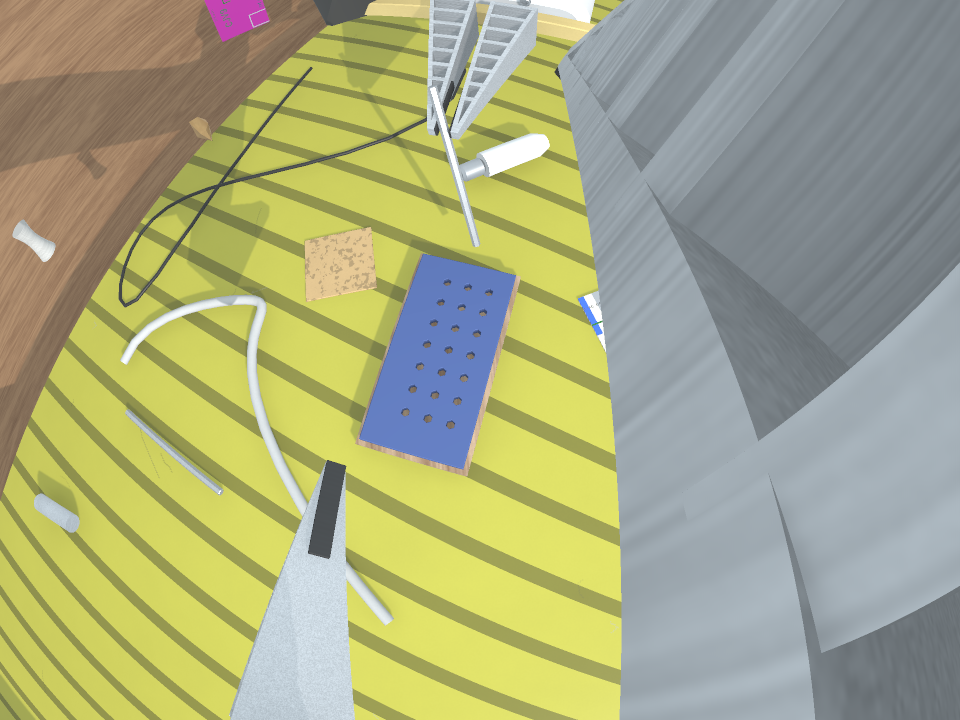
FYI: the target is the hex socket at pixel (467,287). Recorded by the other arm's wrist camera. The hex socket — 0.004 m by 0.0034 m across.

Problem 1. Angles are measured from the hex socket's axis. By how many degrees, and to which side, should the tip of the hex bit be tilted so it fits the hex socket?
13° to the left
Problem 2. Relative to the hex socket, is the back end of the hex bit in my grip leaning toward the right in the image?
No
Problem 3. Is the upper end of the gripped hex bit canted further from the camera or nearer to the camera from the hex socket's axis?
Further
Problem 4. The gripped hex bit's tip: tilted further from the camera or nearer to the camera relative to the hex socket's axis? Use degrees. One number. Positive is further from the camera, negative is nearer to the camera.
-23
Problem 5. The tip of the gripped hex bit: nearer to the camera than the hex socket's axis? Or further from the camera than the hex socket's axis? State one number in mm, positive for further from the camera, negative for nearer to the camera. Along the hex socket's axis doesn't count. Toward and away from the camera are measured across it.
17
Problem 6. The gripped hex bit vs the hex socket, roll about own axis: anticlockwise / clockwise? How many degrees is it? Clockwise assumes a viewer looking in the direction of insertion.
Can't tell exactly from this view: somewhere between 19 deg clockwise and 14 deg anticlockwise. I'd look again from closer, or from another side.
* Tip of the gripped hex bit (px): [476, 245]
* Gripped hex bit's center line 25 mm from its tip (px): [464, 199]
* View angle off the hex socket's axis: 27 deg
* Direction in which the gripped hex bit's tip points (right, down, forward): [0.21, 0.63, 0.74]
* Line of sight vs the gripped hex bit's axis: 56 deg
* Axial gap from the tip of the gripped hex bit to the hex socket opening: 10 mm
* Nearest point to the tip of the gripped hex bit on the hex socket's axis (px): [467, 276]
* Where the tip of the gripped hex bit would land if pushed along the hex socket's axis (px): [476, 256]
